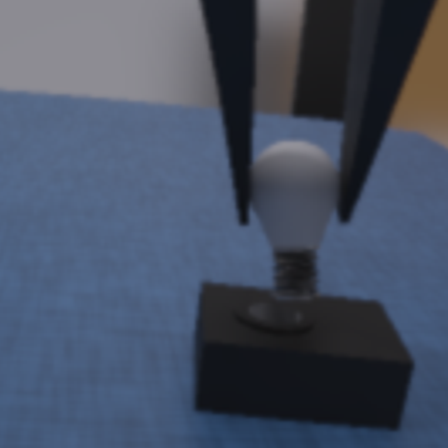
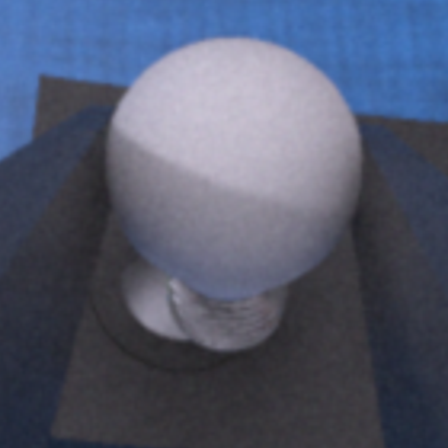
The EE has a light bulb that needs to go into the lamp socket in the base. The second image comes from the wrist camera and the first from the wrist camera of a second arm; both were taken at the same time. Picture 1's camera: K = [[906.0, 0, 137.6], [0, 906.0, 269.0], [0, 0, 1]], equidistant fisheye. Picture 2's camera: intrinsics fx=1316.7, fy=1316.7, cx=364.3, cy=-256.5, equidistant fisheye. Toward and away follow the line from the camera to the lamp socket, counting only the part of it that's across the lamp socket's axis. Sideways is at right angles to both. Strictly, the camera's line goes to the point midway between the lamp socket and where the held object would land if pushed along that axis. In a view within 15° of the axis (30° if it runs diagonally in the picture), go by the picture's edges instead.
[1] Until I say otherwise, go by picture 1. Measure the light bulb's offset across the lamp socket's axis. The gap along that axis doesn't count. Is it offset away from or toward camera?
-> Toward
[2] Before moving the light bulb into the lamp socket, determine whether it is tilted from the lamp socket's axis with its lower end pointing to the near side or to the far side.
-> Near side
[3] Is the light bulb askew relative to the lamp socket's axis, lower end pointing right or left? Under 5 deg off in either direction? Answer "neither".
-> Right
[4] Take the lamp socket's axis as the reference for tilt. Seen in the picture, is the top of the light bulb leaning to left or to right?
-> left
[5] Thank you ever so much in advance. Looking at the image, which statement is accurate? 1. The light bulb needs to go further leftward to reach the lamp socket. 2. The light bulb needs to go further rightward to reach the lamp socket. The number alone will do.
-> 1
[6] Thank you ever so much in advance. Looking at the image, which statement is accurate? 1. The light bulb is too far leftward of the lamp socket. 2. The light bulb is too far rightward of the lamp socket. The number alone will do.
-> 2
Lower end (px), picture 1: (295, 296)
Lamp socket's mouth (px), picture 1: (274, 313)
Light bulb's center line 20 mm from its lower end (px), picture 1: (294, 224)
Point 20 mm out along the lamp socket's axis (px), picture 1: (285, 245)
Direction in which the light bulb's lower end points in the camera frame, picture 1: [0.03, 1.00, 0.09]
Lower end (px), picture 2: (225, 301)
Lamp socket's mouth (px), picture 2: (182, 280)
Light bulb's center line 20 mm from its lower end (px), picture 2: (230, 216)
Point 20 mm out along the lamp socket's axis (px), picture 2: (206, 237)
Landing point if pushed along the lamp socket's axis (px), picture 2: (216, 314)
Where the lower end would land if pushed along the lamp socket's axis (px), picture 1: (291, 320)
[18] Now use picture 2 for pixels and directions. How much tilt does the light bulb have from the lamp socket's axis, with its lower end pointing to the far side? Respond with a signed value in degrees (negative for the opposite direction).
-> -8.2
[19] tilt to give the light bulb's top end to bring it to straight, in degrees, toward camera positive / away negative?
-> +8.2°
